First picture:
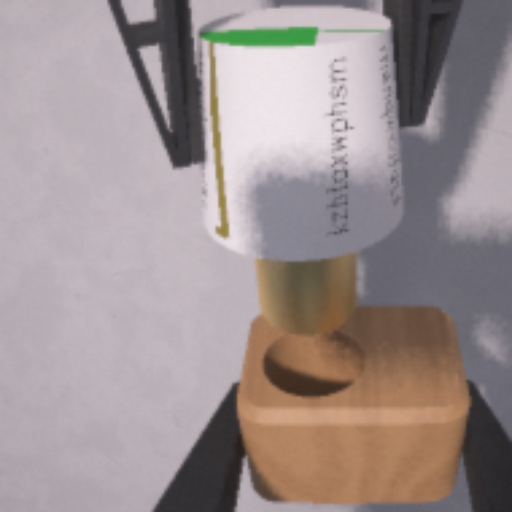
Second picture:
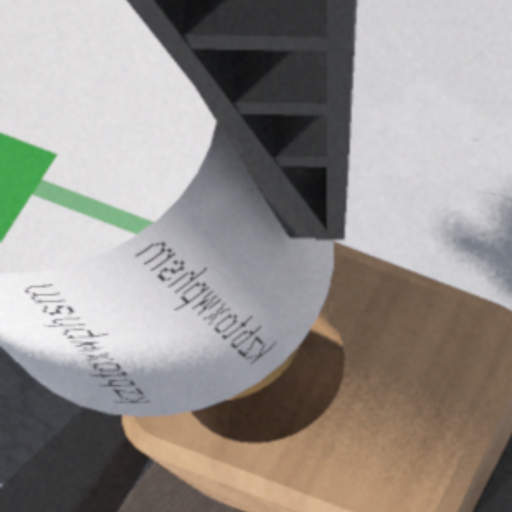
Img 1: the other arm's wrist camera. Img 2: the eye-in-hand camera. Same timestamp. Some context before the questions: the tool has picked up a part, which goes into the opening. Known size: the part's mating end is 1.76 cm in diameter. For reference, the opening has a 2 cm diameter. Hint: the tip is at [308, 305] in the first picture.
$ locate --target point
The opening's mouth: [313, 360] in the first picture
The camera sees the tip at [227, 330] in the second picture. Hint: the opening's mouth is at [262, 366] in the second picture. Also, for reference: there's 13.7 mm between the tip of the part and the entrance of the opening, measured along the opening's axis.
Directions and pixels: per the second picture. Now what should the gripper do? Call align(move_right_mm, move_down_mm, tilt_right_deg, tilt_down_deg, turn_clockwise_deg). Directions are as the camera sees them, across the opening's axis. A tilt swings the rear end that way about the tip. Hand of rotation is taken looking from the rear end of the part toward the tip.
align(0.4, 0.0, 0, 0, 0)
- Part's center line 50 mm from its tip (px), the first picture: [294, 27]
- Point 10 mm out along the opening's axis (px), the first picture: [311, 320]
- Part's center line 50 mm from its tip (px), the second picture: [36, 114]
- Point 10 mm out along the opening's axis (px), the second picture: [239, 340]
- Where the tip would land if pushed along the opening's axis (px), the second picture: [259, 367]
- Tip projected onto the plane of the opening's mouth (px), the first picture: [311, 361]
